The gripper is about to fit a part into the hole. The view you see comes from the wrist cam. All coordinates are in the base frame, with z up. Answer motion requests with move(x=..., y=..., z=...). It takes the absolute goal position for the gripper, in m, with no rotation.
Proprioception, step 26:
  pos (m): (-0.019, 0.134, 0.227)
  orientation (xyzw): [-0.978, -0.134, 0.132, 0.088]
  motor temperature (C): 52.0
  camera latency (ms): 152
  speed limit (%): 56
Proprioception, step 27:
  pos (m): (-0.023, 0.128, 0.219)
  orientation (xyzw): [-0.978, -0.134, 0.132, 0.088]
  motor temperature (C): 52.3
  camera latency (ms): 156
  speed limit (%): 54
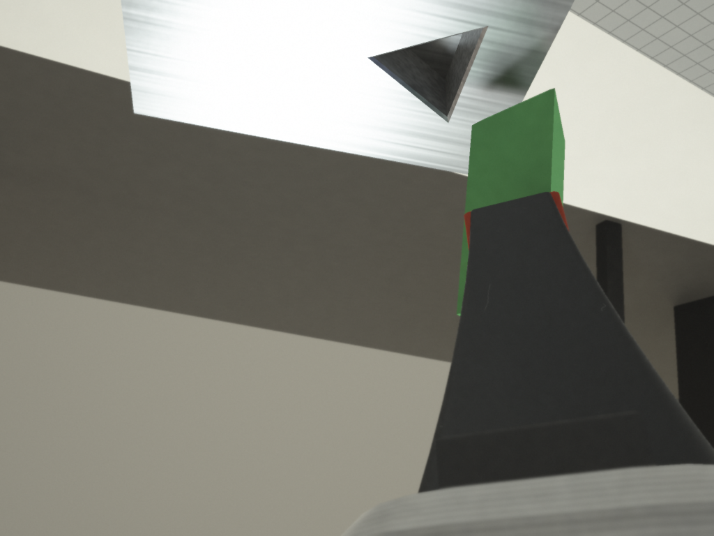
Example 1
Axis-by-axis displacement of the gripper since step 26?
(-0.004, -0.006, -0.008)

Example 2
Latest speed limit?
54%
